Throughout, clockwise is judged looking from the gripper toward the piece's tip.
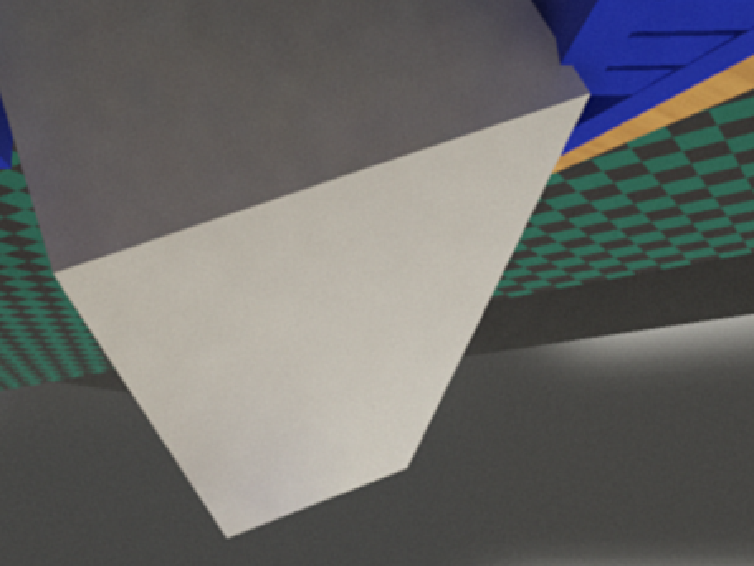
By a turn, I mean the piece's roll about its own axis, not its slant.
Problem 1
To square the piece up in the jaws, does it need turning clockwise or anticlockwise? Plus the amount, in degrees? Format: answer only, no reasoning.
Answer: Clockwise, 19.7°

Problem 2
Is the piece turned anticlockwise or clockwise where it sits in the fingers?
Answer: Anticlockwise
